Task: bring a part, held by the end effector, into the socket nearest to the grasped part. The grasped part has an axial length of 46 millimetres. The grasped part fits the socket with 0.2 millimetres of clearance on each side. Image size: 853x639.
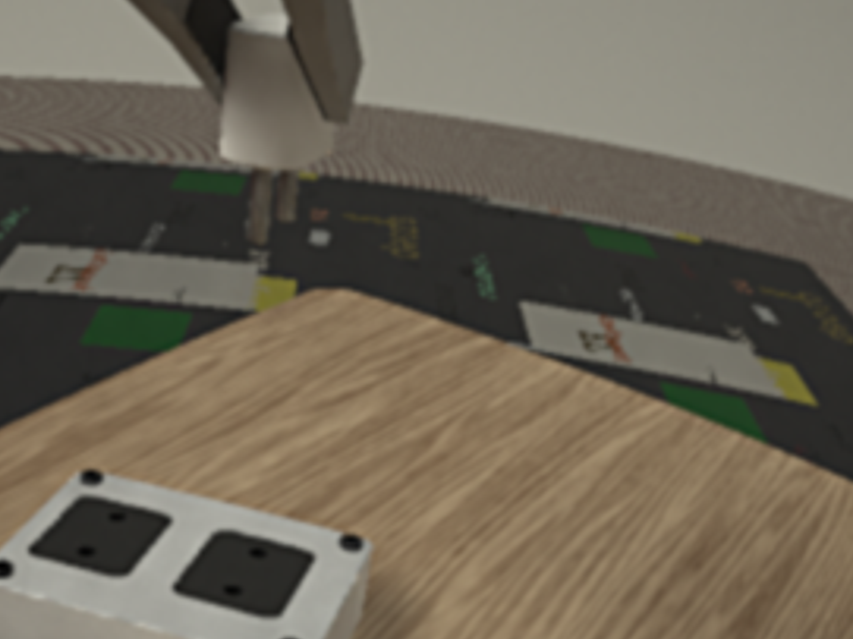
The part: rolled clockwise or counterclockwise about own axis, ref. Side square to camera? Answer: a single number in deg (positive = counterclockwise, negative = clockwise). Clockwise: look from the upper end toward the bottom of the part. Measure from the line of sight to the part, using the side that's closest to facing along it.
-17
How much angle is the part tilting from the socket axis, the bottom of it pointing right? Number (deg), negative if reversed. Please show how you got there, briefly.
Bottom at [270, 230]
30 mm back along its center line: [282, 97]
If it were straight, that would be at [282, 97]
The difference has a component of 0.0 px left
At about 4.85 px/mm, that's 0.0 / 4.85 = 0.0 mm
Its upper end leans asin(0.0 / 30) = 0° that way
Final answer: 0
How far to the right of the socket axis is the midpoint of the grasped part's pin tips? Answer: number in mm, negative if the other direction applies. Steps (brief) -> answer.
Bottom at [270, 230], socket at [246, 571]
Gap along the axis ≈ 86.7 mm
Pushed straight in, it lands at [239, 563]
Its miss has a component of 7.5 px left
Scale that way ≈ 4.02 px/mm
Offset = 7.5 / 4.02 = 1.9 mm
Final answer: -1.9
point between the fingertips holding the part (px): [290, 82]
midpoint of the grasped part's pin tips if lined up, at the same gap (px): [279, 235]
